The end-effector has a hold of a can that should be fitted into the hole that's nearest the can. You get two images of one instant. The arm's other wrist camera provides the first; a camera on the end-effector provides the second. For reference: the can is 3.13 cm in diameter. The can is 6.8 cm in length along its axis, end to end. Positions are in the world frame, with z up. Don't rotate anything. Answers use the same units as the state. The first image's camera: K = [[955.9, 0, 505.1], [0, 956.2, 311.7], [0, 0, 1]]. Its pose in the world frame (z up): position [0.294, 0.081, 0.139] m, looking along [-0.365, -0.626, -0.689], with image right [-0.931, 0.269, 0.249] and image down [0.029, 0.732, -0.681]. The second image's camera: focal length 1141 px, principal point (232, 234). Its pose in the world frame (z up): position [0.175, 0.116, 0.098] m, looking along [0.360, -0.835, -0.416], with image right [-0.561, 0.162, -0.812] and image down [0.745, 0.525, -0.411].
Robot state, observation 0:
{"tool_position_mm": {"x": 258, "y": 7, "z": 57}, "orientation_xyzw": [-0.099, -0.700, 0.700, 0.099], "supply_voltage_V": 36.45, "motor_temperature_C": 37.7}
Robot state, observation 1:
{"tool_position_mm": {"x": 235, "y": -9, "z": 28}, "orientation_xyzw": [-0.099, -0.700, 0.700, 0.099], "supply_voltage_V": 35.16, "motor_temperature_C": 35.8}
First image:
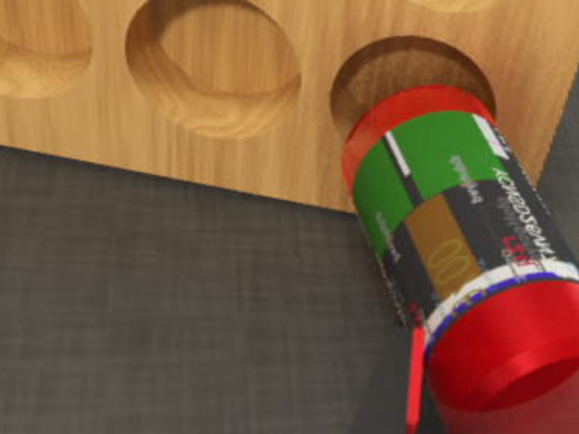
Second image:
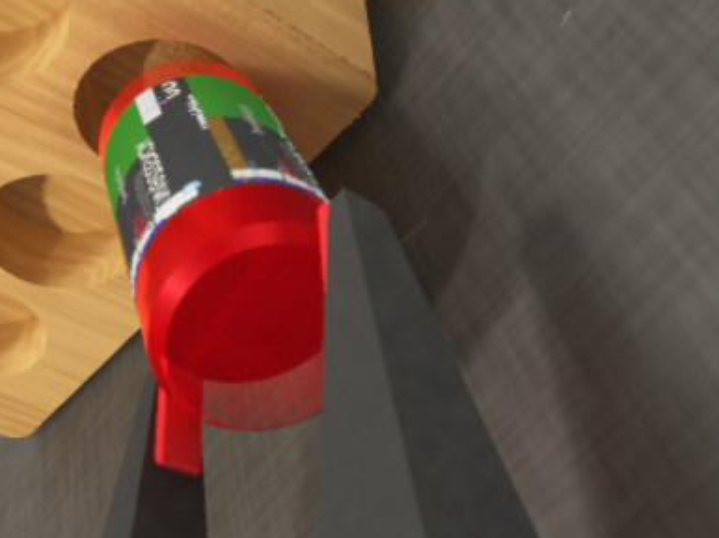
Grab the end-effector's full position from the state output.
{"x": 235, "y": -9, "z": 28}

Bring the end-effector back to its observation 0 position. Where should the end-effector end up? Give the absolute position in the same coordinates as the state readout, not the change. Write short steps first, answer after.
Now at {"x": 235, "y": -9, "z": 28}
Move by {"x": 23, "y": 16, "z": 29}
x: 235 + 23 = 258
y: -9 + 16 = 7
z: 28 + 29 = 57
Answer: {"x": 258, "y": 7, "z": 57}

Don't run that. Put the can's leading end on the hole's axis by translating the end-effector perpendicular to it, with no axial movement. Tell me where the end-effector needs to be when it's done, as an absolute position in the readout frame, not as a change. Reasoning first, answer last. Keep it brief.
Now at {"x": 235, "y": -9, "z": 28}
Move by {"x": 2, "y": 0, "z": 4}
x: 235 + 2 = 237
y: -9 + 0 = -9
z: 28 + 4 = 32
Answer: {"x": 237, "y": -9, "z": 32}
